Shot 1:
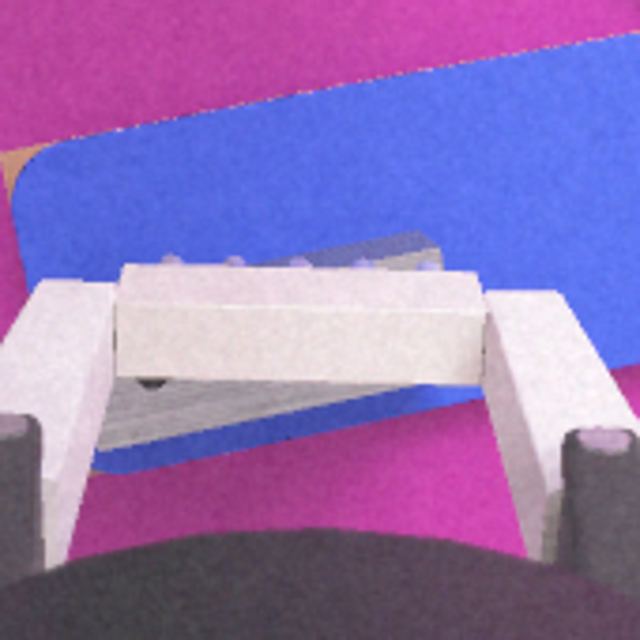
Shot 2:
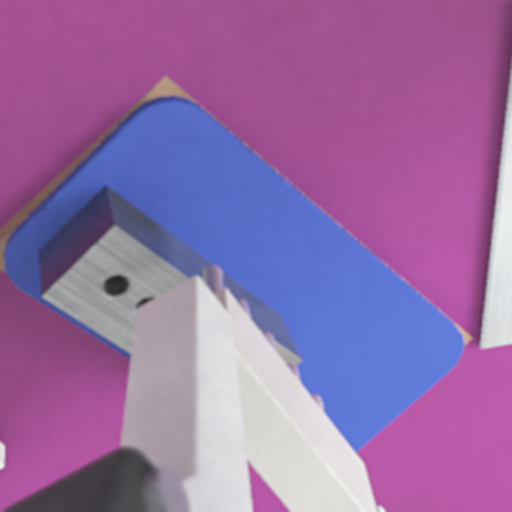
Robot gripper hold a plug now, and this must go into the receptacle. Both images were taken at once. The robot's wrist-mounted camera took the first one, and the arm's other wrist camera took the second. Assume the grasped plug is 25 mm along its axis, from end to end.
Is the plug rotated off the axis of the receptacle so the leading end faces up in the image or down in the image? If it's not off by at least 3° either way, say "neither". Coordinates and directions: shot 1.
Up

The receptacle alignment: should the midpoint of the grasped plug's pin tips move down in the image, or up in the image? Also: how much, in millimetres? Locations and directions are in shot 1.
13.4 mm down
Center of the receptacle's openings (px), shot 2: x=179, y=330
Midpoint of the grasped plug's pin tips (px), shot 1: x=298, y=269

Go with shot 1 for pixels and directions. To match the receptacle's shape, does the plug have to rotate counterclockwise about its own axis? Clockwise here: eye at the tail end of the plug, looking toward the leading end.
Yes

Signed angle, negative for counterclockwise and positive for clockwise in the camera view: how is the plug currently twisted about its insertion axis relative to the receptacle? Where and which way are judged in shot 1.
11°

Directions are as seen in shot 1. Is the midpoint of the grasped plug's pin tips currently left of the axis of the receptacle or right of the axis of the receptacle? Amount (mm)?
2.0 mm right
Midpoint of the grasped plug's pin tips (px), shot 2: x=264, y=339
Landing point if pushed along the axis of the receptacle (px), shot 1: x=285, y=251
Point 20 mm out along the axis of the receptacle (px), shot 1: x=291, y=392
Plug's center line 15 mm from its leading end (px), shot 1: x=299, y=312
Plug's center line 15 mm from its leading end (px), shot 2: x=275, y=405
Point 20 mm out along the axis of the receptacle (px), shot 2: x=205, y=416

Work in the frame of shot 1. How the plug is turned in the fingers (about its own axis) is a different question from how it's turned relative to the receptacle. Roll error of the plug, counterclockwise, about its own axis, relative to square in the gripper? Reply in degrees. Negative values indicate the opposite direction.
0

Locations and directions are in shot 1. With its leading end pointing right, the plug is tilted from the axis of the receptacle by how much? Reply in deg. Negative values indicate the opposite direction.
+8

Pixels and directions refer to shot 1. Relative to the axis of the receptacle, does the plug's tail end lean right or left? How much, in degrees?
8° left
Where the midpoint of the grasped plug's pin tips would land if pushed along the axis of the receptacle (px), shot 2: x=245, y=296
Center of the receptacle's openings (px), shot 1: x=269, y=350
